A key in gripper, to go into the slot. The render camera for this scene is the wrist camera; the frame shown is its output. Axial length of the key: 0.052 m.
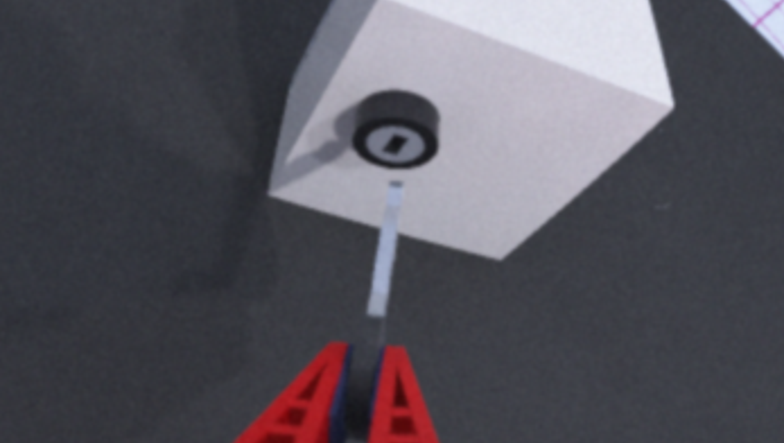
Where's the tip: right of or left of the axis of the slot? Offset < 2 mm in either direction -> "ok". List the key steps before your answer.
Tip at (397,183), slot at (395,144)
Gap along the axis ≈ 12.7 mm
Pushed straight in, it lands at (401,133)
Its miss has a component of 5.4 px right
Scale that way ≈ 4.67 px/mm
Offset = 5.4 / 4.67 = 1.2 mm
So: ok

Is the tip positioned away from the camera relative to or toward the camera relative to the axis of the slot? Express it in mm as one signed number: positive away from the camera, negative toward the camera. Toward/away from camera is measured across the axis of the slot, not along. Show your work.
Tip at (397,183), slot at (395,144)
Gap along the axis ≈ 12.7 mm
Pushed straight in, it lands at (401,133)
Its miss has a component of 11.3 px toward the camera
Scale that way ≈ 2.82 px/mm
Offset = 11.3 / 2.82 = 4.0 mm
So: -4.0

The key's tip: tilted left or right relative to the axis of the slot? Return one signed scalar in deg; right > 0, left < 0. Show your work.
Tip at (397,183)
50 mm back along its center line: (359,422)
If it were straight, that would be at (377,425)
The difference has a component of 18.7 px left
At about 6.01 px/mm, that's 18.7 / 6.01 = 3.1 mm
Its tail end leans asin(3.1 / 50) = 4° that way, so its tip points right
So: 4
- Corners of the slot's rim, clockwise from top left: (394,133), (409,138), (396,155), (381,150)
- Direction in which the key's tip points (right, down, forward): [0.11, -0.70, 0.71]
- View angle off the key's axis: 56°
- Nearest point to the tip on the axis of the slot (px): (390,193)
